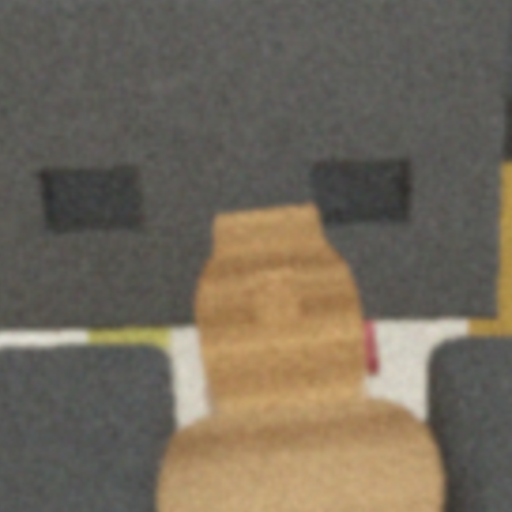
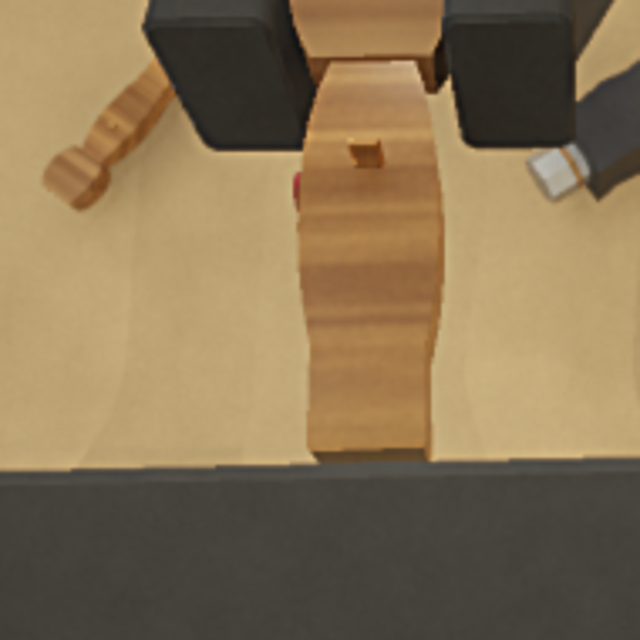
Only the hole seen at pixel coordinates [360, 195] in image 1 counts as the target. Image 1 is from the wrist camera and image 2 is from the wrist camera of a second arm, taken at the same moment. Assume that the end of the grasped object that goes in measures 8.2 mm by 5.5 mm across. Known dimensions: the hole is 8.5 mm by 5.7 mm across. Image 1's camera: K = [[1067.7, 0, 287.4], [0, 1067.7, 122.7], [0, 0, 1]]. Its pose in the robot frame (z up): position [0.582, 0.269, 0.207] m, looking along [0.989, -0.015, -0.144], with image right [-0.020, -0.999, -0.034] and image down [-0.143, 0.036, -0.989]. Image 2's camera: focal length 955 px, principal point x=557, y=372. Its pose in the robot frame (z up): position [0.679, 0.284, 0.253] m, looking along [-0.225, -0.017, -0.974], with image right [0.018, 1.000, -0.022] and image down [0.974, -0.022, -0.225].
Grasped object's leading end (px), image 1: x=268, y=239
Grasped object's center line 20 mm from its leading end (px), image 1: x=281, y=345
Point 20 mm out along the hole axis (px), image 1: x=386, y=283
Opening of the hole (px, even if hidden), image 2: x=242, y=525
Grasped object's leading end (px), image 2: x=371, y=458
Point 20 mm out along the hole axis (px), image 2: x=266, y=261
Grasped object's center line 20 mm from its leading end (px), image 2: x=374, y=212
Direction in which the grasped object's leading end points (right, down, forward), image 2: [0.05, 0.94, -0.33]
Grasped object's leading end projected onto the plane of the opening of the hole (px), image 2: x=368, y=528
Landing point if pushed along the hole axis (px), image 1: x=267, y=219
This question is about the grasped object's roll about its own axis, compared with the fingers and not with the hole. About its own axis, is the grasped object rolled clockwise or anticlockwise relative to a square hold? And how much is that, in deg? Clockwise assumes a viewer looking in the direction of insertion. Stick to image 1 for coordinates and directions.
4 deg anticlockwise
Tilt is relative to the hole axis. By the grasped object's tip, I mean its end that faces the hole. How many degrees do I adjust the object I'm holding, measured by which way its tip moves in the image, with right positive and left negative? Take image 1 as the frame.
2°
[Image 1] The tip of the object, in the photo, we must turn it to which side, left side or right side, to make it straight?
right
